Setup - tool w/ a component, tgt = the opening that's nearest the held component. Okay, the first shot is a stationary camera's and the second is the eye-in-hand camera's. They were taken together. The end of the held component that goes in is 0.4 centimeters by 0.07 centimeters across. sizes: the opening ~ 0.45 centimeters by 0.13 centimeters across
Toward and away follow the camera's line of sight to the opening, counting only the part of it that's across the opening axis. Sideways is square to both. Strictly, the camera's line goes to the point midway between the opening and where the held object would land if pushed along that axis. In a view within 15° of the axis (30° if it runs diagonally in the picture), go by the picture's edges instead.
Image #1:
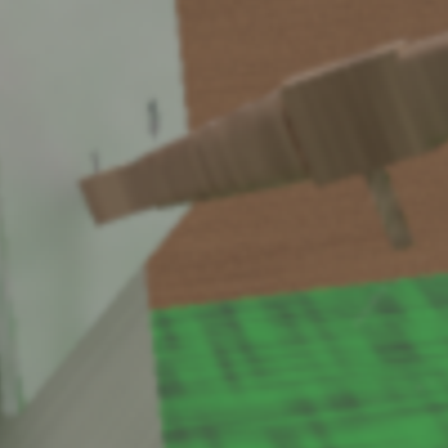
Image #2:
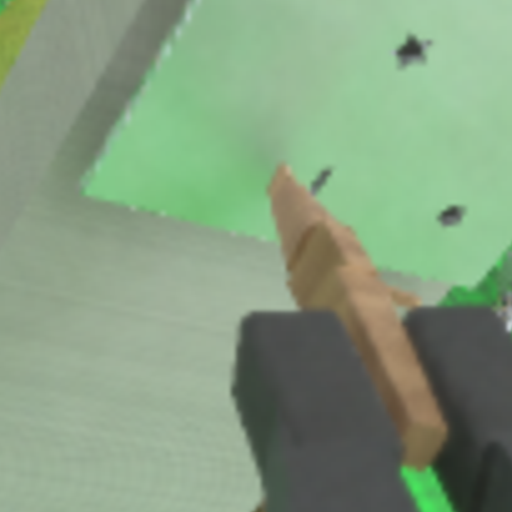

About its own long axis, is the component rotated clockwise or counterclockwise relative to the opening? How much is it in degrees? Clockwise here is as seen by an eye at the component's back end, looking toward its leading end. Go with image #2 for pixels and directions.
Unclear from this view: probably between 21° clockwise and 16° counterclockwise. A closer look or another angle would help.
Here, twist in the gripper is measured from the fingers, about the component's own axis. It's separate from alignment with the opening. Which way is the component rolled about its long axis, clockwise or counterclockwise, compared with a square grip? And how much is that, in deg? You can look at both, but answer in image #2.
Hard to tell from this view: somewhere between 51° clockwise and 14° clockwise. I'd look again from closer, or from another side.
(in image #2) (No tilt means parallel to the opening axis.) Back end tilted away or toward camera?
toward
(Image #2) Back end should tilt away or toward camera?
away
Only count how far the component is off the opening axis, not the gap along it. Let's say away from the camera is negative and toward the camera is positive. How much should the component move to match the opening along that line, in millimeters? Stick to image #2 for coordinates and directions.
-3.9 mm
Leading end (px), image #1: (87, 202)
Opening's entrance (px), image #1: (97, 177)
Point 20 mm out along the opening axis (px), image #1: (344, 168)
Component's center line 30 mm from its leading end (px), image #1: (433, 90)
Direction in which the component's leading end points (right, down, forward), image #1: [-0.85, 0.29, 0.44]
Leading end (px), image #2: (276, 176)
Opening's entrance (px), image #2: (320, 181)
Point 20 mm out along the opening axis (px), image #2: (364, 311)
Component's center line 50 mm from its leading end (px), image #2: (408, 426)
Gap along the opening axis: 0.7 mm
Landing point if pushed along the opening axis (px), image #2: (274, 172)
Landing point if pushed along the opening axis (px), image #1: (78, 202)
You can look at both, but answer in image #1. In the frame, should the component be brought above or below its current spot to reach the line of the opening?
Above
